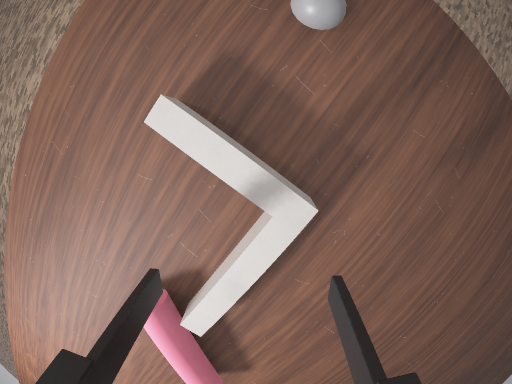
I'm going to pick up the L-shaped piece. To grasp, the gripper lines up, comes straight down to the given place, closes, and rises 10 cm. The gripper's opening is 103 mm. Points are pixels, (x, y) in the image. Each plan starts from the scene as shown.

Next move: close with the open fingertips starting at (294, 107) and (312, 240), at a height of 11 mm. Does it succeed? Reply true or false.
false

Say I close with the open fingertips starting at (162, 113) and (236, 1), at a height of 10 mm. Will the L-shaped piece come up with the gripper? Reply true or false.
false

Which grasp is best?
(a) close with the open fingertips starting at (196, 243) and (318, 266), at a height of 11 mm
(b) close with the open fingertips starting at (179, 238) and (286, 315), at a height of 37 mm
(a)

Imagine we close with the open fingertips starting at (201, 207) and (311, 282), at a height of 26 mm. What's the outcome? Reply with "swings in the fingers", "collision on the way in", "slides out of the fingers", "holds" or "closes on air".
holds

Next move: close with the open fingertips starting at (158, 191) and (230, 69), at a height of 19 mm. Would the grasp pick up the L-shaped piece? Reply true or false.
true

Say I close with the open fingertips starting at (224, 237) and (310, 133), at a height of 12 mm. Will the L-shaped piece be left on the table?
No

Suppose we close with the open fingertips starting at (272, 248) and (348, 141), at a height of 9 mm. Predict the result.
A finger hits the L-shaped piece on the way in.

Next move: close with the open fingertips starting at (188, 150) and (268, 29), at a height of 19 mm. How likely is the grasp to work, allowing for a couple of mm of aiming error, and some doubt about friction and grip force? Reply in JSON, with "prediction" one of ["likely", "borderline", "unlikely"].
{"prediction": "borderline"}
